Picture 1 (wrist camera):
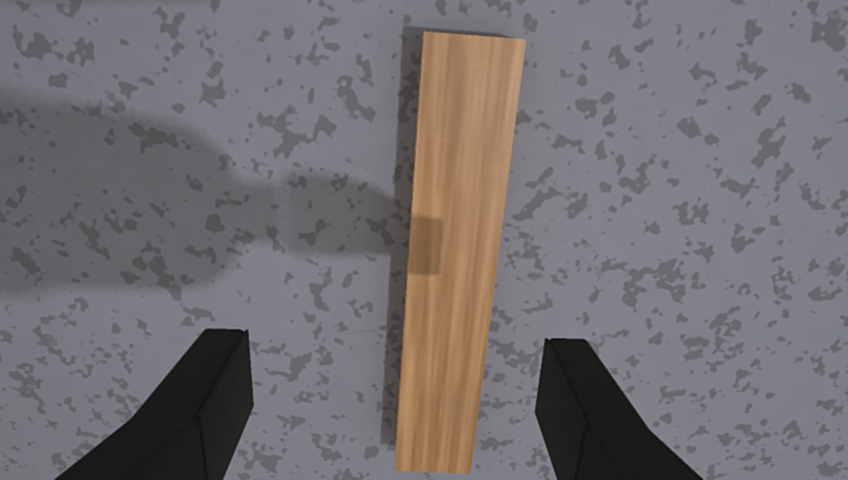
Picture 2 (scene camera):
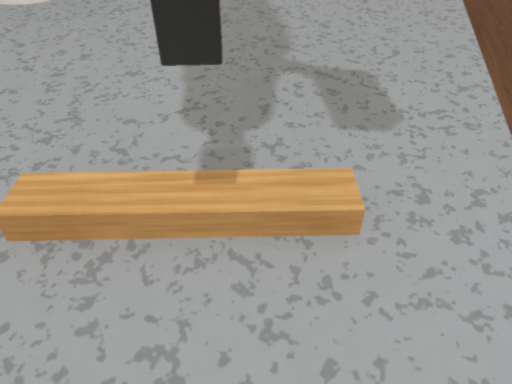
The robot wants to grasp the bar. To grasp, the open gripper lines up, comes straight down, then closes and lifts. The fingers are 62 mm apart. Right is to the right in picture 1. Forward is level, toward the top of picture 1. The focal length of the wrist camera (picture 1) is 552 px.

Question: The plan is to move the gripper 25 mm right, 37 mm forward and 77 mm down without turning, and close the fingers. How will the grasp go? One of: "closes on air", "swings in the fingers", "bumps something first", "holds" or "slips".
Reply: holds

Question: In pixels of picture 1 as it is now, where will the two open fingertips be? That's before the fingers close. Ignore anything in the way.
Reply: (381, 133) and (571, 142)

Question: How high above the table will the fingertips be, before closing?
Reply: 9 mm

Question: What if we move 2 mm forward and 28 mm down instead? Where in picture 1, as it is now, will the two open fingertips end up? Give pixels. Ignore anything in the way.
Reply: (279, 300) and (516, 307)

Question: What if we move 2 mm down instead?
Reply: (253, 363) and (537, 370)
